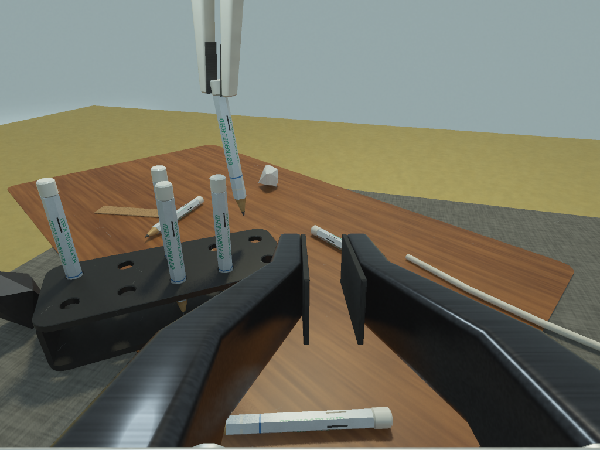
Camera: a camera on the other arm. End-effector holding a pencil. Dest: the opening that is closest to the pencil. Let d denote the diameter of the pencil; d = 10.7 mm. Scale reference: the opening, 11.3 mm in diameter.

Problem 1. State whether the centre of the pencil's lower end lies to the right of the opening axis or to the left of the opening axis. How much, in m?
0.009 m left
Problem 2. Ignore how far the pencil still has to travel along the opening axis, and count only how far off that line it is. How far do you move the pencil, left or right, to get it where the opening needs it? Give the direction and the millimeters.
9 mm right
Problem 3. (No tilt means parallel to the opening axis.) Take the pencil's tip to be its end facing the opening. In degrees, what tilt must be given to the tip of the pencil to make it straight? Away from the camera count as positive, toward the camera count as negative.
+5°
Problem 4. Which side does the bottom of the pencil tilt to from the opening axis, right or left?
right
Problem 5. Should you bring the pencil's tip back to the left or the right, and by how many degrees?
The left, 7°
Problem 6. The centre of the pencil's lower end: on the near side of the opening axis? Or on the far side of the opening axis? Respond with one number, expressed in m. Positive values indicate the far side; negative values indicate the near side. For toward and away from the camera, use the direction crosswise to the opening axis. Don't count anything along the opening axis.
-0.002
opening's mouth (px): (255, 238)
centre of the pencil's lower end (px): (243, 215)
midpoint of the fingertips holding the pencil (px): (218, 94)
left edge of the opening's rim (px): (248, 239)
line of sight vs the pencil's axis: 69°
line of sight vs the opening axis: 61°
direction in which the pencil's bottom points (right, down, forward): [0.13, 0.91, 0.38]
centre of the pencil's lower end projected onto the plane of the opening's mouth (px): (245, 240)
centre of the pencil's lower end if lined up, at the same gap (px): (253, 213)
